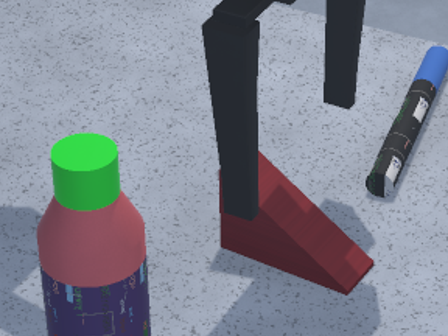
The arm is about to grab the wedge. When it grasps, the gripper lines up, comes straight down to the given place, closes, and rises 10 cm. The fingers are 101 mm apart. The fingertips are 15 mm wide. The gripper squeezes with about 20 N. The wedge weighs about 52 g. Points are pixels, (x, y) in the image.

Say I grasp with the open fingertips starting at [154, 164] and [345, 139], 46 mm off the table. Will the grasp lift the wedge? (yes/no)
no
